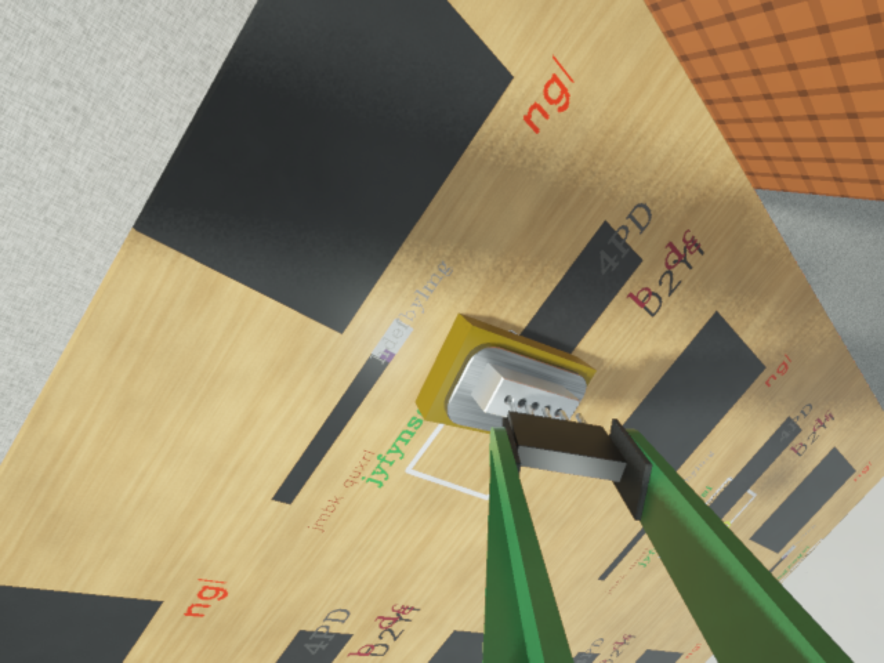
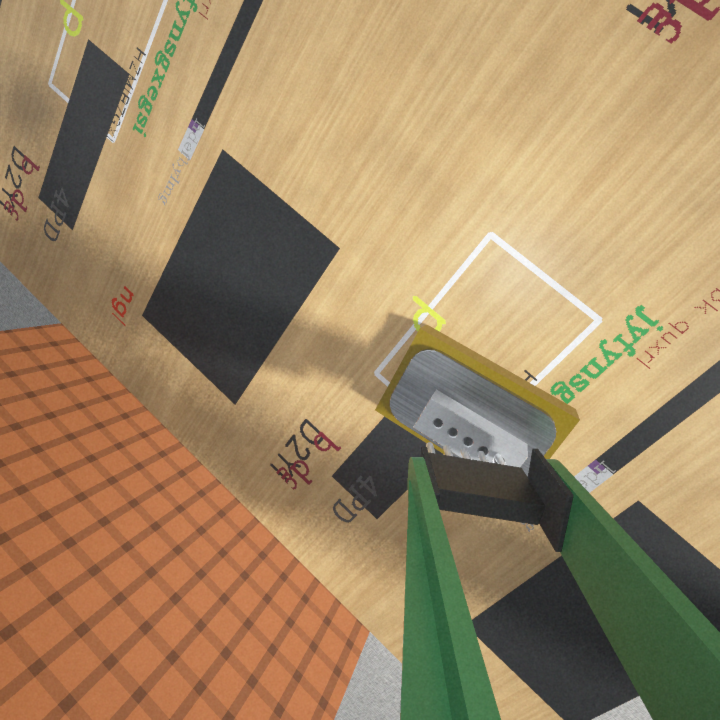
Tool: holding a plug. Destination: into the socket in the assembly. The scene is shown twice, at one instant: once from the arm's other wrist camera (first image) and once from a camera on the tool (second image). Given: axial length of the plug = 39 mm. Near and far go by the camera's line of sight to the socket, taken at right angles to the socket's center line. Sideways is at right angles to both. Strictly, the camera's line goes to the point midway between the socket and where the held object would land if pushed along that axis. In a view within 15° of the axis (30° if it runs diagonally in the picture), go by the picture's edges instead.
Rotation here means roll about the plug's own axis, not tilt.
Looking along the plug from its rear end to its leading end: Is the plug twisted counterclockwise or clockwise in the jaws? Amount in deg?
Clockwise, 10°
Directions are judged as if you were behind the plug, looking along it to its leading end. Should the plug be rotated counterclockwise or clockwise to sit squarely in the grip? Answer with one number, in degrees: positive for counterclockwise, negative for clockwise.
10
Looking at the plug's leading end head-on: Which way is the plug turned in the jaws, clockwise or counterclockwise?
Counterclockwise
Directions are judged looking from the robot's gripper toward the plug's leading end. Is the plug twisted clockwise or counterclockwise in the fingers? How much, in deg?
Clockwise, 10°
